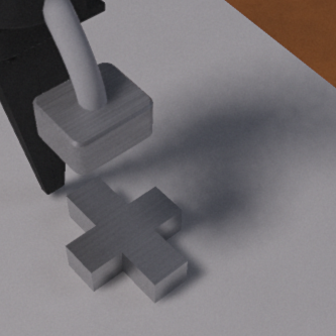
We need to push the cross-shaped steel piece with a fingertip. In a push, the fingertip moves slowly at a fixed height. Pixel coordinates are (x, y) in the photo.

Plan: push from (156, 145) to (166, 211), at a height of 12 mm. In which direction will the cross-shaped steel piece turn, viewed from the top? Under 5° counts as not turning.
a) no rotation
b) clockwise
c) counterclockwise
b
